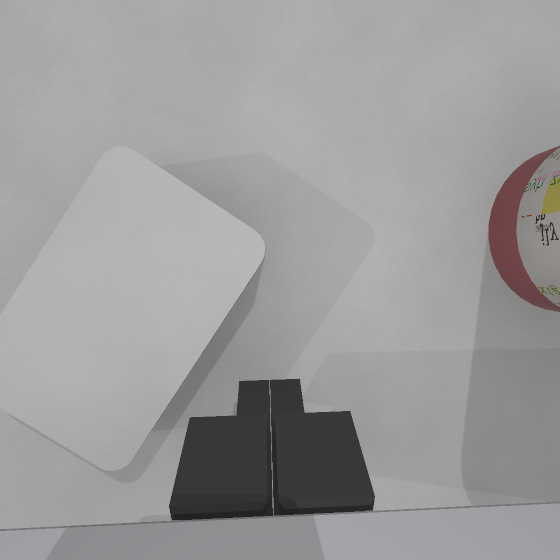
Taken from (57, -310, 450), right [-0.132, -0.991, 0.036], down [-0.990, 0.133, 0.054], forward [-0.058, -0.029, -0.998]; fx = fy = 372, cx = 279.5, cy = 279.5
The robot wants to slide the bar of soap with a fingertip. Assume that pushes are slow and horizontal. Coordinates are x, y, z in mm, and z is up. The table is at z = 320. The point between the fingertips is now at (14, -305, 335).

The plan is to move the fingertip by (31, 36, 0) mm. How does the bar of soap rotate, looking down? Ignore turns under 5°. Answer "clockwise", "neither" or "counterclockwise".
neither

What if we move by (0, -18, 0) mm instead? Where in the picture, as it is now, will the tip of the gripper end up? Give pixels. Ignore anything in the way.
(327, 389)
